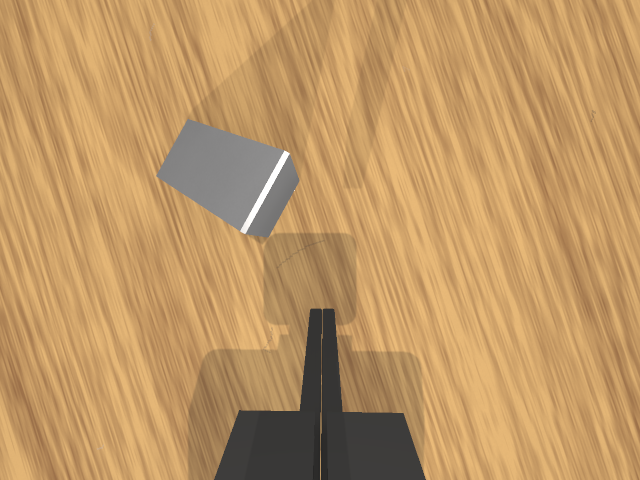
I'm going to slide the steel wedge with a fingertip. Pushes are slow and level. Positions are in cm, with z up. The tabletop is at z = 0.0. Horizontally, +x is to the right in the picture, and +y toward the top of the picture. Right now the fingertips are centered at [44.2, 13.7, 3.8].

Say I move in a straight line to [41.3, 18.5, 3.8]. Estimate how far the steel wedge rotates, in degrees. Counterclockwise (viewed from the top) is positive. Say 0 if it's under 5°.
0

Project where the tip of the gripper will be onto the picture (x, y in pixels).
[241, 200]

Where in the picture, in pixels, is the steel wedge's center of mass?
[236, 181]
